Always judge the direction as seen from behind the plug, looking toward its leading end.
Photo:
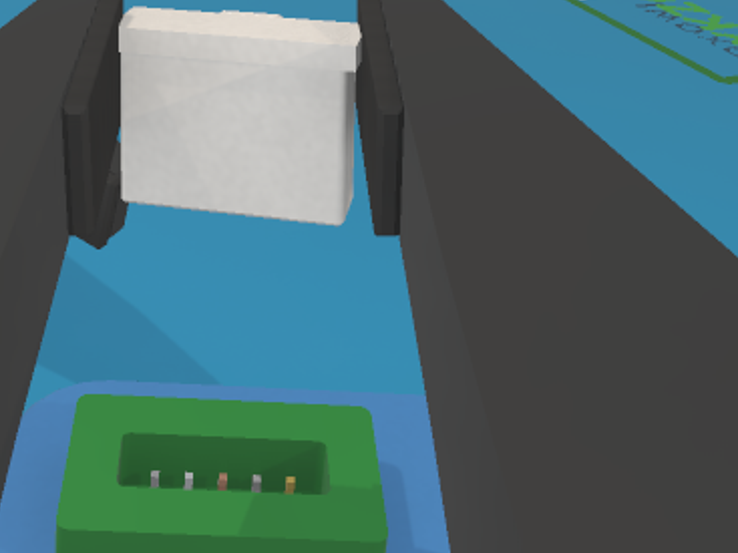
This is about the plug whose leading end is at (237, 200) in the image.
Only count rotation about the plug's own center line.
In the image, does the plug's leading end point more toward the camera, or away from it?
away

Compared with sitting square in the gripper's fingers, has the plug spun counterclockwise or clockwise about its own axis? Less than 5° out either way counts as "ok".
clockwise

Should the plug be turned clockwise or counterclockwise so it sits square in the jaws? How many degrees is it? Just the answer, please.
counterclockwise, 13°
